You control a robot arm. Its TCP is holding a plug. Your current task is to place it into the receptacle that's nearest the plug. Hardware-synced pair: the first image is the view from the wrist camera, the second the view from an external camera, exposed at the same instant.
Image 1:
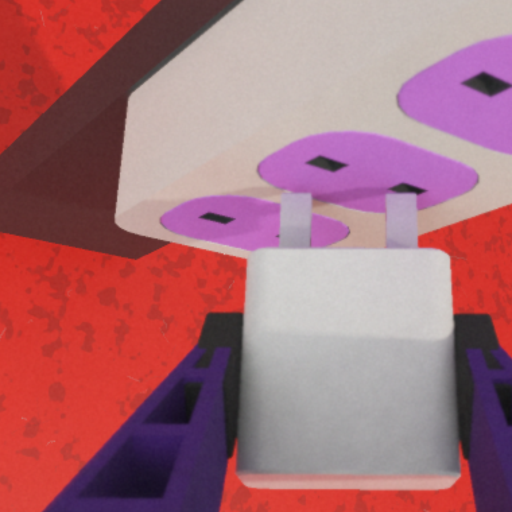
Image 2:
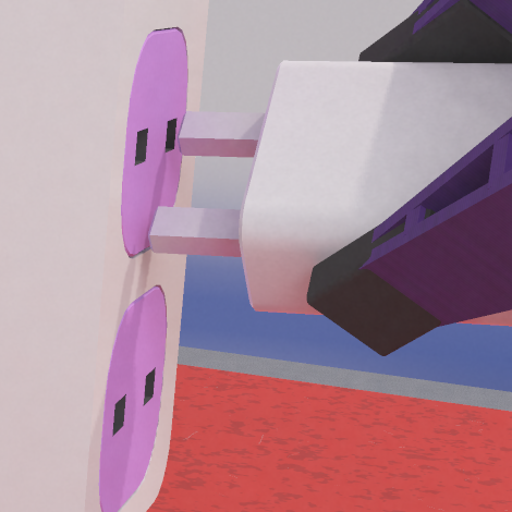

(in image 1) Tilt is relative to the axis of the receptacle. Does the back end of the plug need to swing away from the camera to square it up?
Yes

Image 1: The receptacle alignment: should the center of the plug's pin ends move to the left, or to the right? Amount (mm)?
right, 4.2 mm

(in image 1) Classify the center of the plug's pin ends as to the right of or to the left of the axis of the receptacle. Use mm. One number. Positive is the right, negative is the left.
-4.2

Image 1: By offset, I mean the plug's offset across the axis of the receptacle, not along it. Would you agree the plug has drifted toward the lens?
No

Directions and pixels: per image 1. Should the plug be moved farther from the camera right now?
No

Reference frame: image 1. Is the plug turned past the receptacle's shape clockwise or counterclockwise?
counterclockwise

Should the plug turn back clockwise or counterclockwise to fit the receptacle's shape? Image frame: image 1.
clockwise
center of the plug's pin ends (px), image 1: (348, 195)
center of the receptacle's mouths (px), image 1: (368, 177)
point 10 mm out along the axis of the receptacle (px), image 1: (368, 222)
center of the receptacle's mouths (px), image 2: (156, 140)
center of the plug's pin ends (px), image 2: (167, 180)
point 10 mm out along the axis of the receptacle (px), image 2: (218, 146)
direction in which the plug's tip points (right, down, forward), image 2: [-0.94, -0.05, 0.34]
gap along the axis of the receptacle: 2.4 mm
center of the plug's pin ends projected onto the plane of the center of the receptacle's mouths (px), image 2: (153, 178)
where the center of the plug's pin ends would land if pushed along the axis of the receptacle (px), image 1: (348, 185)
